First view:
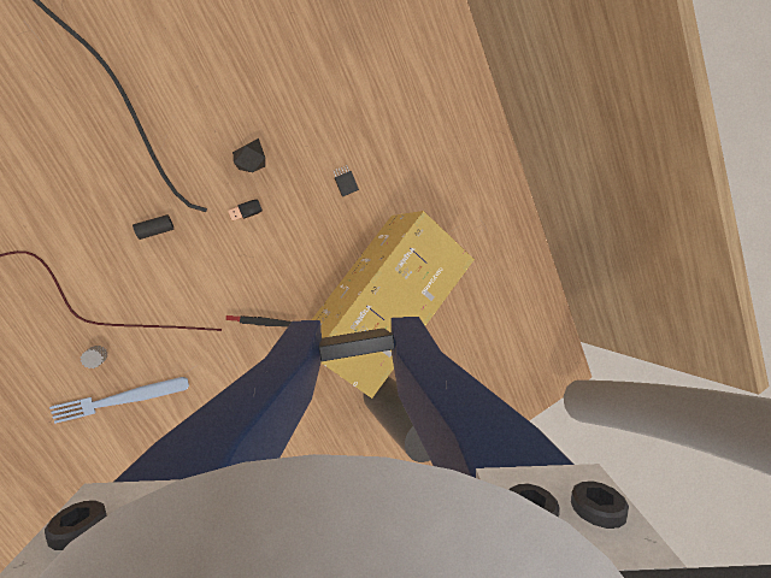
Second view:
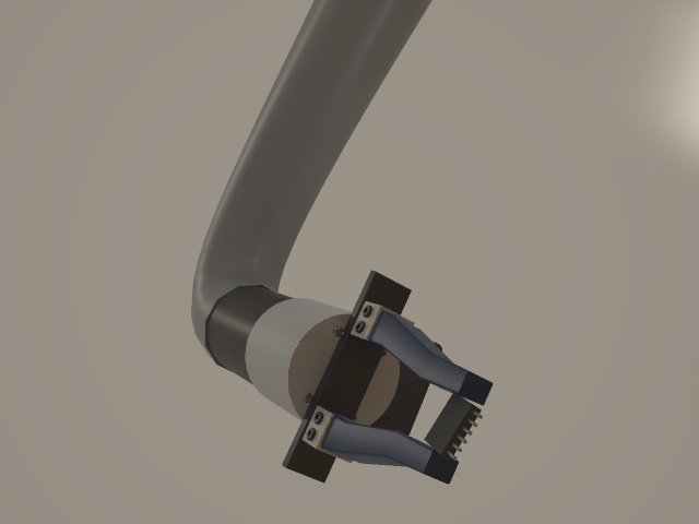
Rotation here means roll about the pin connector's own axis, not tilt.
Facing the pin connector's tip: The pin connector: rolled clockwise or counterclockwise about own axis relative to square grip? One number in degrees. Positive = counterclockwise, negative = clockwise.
-7
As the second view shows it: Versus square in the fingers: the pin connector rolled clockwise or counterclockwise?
clockwise
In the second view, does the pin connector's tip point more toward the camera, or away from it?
toward
